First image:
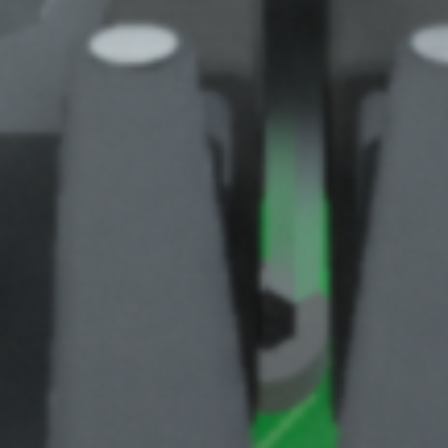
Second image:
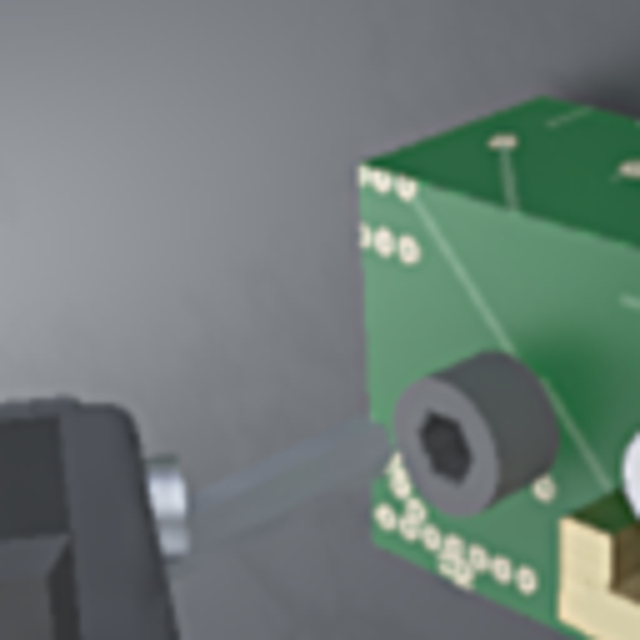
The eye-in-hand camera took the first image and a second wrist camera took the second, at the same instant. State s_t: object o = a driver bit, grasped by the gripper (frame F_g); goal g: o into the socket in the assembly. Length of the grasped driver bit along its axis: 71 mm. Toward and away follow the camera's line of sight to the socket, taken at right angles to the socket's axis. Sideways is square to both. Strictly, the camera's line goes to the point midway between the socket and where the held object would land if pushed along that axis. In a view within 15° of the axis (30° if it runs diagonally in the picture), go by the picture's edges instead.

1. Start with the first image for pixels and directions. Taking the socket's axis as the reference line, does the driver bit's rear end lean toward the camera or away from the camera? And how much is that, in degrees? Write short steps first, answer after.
Tip at (295, 276)
30 mm back along its center line: (294, 89)
If it were straight, that would be at (295, 83)
The difference has a component of 5.3 px toward the camera
At about 12.63 px/mm, that's 5.3 / 12.63 = 0.4 mm
Its rear end leans asin(0.4 / 30) = 1° that way, so its tip points away from the camera
Answer: Toward, 1°
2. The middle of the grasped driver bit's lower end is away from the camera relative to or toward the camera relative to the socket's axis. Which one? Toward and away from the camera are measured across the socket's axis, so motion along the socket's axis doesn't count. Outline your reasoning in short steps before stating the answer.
The first image: tip at (295, 276), socket at (266, 318)
The second image: tip at (375, 444), socket at (444, 448)
Let g be the gap along the axis, d the offset away from the first image's camera, and s the offset to the right in the first image
s ≈ 2.4 mm
In the first image it looks 3.1 mm out along the axis: 0.41 g + 0.91 d - 0.01 s = 3.1
In the second image it looks 4.2 mm out along the axis: 0.77 g + 0.53 d - 0.36 s = 4.2
Solving: g = 6.1 mm, d = 0.7 mm
Answer: Away
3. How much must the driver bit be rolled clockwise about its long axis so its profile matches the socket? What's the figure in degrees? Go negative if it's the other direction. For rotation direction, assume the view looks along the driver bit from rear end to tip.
0
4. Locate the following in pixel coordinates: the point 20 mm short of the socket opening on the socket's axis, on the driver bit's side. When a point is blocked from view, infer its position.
(264, 202)
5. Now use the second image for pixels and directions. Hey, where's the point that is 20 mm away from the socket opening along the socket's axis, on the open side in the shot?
(233, 549)
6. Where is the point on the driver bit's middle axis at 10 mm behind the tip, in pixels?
(269, 495)
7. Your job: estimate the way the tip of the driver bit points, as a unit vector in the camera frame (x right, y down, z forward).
[0.81, -0.28, 0.51]
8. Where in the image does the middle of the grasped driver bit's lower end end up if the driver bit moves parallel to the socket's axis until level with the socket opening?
(436, 415)
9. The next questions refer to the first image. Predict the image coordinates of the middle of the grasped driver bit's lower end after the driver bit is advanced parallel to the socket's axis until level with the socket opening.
(295, 309)
